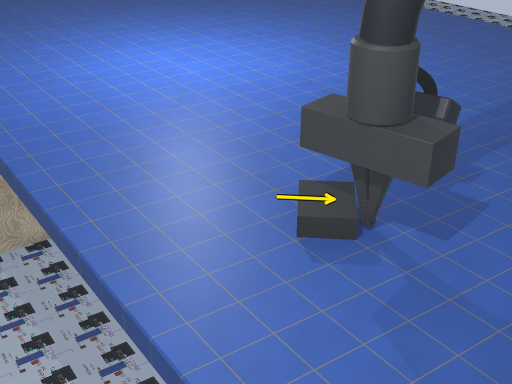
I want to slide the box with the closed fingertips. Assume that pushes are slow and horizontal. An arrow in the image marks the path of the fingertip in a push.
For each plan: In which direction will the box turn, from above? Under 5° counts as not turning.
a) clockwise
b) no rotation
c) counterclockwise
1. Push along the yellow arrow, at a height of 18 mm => a
